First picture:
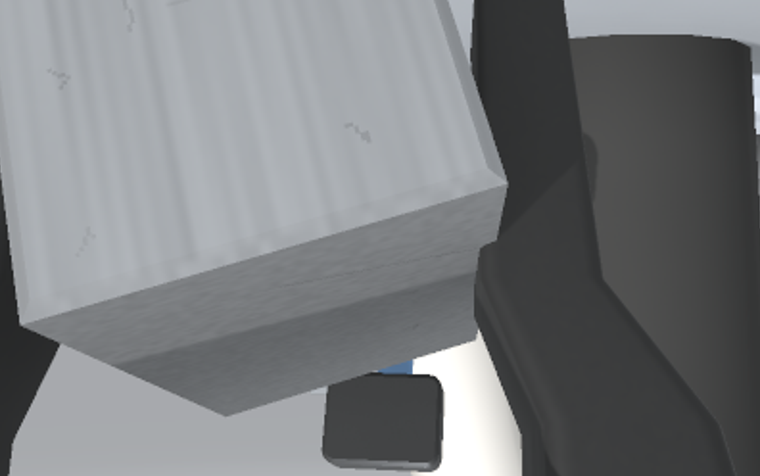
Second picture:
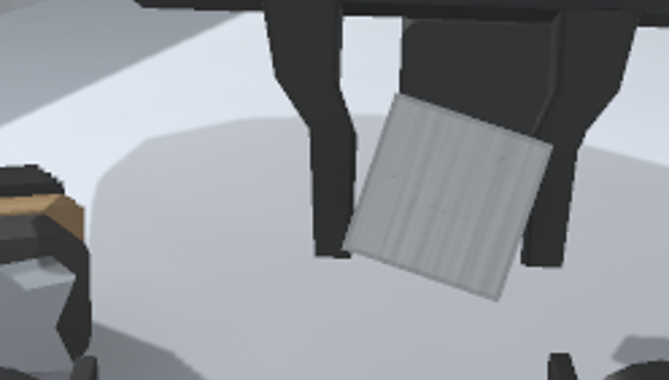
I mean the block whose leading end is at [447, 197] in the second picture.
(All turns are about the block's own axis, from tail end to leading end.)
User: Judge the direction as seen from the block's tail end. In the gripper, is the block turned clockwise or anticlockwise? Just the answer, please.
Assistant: Anticlockwise
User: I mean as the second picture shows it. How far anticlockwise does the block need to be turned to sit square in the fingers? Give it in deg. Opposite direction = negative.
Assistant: 16
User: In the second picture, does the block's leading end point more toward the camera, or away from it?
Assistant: Toward
